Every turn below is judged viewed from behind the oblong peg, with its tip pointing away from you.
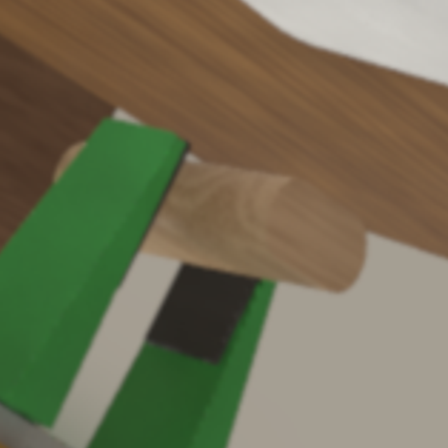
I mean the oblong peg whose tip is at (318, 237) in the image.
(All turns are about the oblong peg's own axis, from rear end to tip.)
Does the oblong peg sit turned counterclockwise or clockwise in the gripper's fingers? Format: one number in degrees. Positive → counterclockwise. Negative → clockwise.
-6
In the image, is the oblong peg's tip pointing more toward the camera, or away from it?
toward
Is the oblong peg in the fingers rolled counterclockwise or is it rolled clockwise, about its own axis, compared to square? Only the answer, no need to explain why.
clockwise
